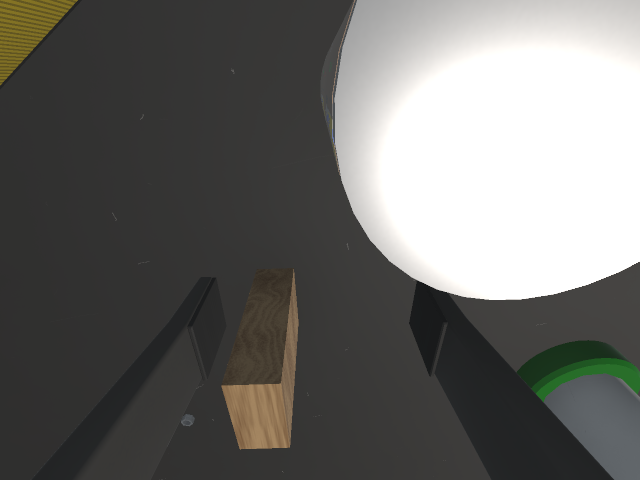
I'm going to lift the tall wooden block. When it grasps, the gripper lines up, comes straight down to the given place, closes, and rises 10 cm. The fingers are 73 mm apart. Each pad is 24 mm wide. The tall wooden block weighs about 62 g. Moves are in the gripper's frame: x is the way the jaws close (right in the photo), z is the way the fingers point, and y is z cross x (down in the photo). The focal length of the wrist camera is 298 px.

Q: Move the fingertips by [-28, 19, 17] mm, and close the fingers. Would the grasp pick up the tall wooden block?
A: No

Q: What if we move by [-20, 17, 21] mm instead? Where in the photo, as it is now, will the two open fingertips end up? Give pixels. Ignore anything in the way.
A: [197, 301] and [353, 299]

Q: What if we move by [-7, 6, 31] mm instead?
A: [227, 269] and [378, 267]

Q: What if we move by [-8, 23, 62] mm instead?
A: [243, 263] and [364, 262]

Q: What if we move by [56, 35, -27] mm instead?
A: [374, 425] and [576, 421]
